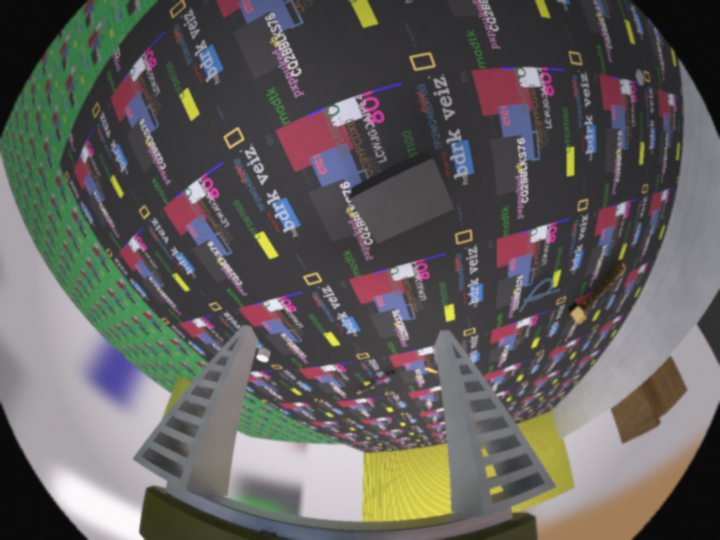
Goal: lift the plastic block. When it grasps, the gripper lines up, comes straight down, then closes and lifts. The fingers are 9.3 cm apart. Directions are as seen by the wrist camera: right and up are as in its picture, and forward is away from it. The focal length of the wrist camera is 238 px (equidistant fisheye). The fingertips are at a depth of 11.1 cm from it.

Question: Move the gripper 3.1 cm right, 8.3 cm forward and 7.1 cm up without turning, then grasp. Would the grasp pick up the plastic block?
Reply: No

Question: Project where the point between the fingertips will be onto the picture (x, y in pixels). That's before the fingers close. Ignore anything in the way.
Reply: (387, 224)
